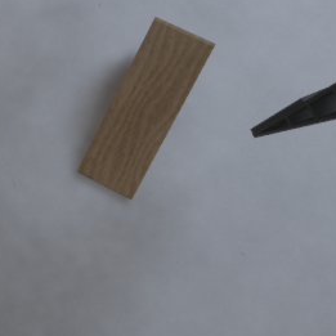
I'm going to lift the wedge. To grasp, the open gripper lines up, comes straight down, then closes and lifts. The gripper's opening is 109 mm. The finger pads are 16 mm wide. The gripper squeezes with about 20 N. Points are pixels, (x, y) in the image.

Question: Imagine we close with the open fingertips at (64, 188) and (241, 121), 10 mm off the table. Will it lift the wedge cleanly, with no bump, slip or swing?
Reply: No
